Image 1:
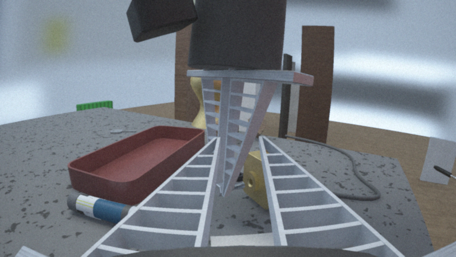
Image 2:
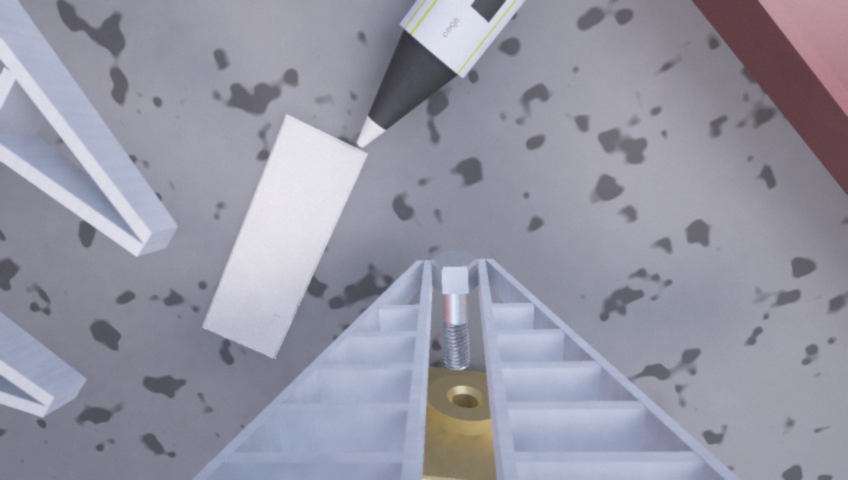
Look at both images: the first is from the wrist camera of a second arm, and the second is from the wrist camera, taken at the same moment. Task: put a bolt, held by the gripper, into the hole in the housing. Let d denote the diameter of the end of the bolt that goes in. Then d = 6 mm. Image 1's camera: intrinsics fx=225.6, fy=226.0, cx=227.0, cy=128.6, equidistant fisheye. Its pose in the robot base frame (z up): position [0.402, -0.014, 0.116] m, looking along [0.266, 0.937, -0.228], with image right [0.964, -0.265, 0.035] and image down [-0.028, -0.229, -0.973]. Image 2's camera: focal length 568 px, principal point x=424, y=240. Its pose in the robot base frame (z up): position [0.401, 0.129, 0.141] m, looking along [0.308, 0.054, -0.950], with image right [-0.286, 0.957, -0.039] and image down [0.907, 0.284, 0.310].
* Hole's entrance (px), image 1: x=249, y=182
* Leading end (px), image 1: x=243, y=185
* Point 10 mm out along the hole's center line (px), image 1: x=240, y=184
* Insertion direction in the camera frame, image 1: [0.89, -0.07, 0.45]
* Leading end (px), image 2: x=456, y=363
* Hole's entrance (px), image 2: x=465, y=396
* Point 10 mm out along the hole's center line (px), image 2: x=470, y=359
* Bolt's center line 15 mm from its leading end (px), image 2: x=455, y=306
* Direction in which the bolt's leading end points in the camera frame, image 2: [0.04, 0.92, 0.38]
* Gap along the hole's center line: 9.0 mm
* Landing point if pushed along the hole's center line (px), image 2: x=452, y=396
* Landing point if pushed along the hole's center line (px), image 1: x=251, y=183
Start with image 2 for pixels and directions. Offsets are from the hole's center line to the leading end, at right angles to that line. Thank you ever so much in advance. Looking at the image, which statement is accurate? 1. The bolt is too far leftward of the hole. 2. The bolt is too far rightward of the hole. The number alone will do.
1
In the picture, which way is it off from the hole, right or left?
left
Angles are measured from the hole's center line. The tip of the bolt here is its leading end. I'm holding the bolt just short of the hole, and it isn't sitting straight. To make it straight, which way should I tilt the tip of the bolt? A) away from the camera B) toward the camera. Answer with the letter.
B
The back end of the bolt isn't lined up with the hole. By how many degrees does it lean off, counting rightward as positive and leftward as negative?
-7°
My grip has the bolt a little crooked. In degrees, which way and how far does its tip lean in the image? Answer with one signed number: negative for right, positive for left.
-7°
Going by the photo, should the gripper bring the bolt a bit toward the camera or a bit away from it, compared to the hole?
A bit away from the camera, 0.8 mm.
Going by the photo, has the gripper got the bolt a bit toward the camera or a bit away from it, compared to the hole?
A bit toward the camera, 0.8 mm.
